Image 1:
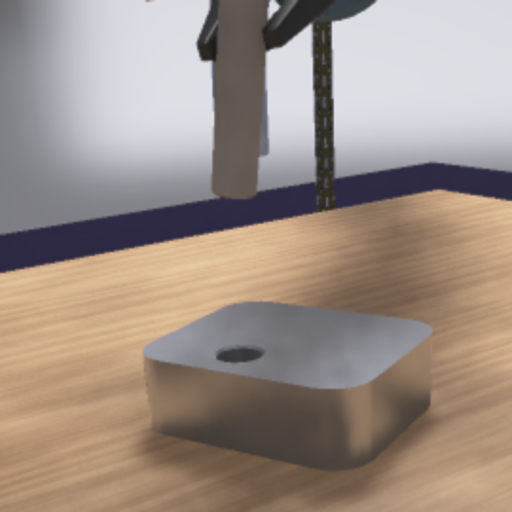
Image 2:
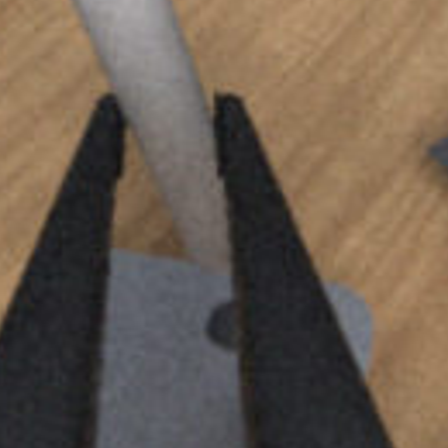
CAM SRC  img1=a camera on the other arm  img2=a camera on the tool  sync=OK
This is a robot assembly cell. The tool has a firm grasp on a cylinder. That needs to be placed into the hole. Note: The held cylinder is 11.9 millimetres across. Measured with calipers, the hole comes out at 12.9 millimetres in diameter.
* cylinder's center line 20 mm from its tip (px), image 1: (238,113)
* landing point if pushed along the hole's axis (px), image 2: (239,346)

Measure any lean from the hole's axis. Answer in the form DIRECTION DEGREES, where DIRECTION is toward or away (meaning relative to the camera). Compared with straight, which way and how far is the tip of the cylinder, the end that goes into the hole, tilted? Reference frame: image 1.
away 3

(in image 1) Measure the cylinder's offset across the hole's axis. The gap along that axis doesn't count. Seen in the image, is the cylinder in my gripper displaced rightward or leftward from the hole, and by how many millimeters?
Rightward, 1.6 mm

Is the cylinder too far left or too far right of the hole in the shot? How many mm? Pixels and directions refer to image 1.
Right, 1.6 mm
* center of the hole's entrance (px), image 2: (236,323)
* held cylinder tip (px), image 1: (233,194)
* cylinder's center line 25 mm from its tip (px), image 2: (189,164)
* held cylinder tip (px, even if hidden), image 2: (223,246)
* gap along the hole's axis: 42.0 mm
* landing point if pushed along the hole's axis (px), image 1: (244,346)
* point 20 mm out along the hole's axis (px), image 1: (234,282)

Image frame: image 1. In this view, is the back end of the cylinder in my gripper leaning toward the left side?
No

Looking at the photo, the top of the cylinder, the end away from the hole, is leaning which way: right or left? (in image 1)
right
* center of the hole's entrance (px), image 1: (239,353)

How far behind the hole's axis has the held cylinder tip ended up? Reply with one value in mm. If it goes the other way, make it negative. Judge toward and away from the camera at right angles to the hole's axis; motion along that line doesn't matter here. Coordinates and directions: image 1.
+5.6
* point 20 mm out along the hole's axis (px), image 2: (229,279)
